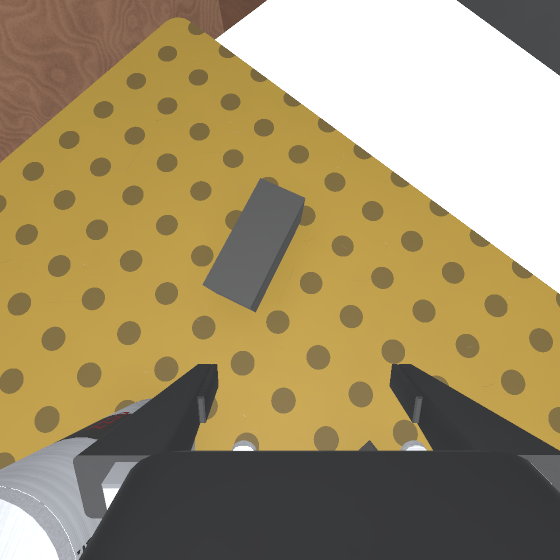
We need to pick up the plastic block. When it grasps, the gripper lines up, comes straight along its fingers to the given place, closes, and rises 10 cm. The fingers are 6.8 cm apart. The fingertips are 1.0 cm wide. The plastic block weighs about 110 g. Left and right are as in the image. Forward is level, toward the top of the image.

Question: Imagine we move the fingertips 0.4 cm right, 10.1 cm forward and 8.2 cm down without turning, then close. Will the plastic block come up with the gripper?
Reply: No

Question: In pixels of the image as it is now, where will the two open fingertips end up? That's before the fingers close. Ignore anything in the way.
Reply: (253, 218) and (342, 218)

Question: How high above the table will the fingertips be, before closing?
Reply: 2.3 cm

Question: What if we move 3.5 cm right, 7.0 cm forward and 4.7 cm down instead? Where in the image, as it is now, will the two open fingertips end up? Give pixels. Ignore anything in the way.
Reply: (297, 242) and (408, 243)

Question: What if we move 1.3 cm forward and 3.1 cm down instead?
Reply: (232, 338) and (364, 338)

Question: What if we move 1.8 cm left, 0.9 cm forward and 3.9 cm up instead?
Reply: (119, 362) and (380, 362)

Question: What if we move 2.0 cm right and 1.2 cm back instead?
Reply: (267, 406) and (442, 406)

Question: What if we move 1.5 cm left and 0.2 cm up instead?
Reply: (177, 375) and (353, 375)

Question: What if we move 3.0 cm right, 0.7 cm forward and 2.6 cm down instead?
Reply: (290, 350) and (427, 350)

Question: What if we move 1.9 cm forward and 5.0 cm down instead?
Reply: (238, 326) and (353, 326)

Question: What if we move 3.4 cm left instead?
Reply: (132, 374) and (304, 374)
